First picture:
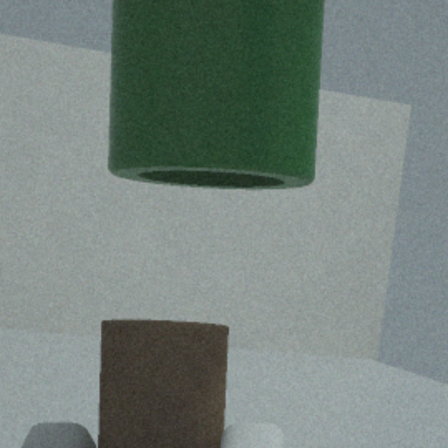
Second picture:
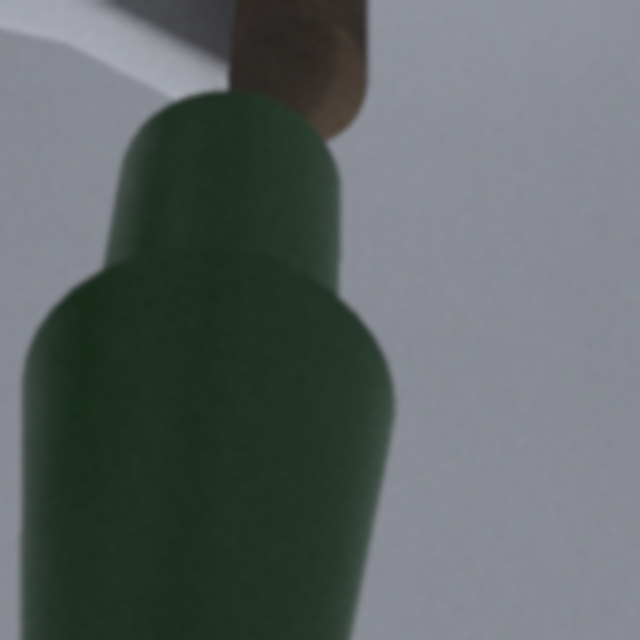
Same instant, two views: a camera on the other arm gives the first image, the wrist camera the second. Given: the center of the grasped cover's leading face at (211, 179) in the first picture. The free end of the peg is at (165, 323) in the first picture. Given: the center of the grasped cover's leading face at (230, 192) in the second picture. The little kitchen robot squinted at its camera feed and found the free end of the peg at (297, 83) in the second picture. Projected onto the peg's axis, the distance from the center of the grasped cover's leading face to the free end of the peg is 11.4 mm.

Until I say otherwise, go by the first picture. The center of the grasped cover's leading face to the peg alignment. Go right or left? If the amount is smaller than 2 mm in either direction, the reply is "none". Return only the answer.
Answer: left

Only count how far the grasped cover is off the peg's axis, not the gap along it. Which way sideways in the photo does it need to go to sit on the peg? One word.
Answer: left
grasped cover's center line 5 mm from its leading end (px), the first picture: (214, 111)
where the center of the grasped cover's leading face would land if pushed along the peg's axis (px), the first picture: (205, 328)
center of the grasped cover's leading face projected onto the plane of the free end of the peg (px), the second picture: (238, 108)
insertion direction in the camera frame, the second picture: [0.05, -0.76, 0.65]
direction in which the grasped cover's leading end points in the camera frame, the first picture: [-0.05, 0.99, 0.13]

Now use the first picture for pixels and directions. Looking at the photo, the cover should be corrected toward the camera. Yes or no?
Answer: No

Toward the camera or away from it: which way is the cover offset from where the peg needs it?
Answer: Toward
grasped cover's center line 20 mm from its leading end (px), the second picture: (212, 369)

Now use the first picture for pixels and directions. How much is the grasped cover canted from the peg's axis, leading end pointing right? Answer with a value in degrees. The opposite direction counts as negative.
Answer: 0
